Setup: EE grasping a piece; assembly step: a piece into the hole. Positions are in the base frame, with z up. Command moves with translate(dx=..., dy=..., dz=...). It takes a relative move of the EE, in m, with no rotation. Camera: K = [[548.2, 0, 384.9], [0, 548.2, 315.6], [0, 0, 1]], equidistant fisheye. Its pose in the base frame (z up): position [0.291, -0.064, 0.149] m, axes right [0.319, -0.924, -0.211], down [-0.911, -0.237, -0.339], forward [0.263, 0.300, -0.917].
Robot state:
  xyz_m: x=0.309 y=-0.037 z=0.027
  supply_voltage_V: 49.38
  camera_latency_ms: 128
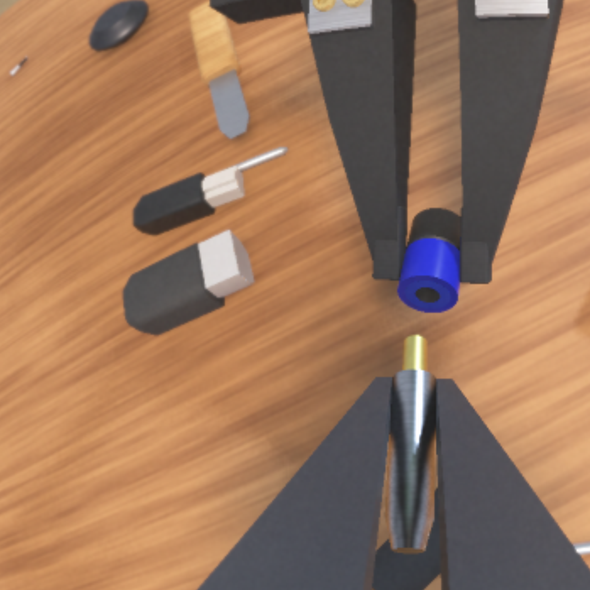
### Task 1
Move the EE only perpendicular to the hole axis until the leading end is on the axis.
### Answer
translate(dx=0.001, dy=-0.001, dz=0.002)
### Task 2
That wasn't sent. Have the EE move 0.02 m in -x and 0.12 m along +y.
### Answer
translate(dx=-0.020, dy=0.120, dz=0.000)
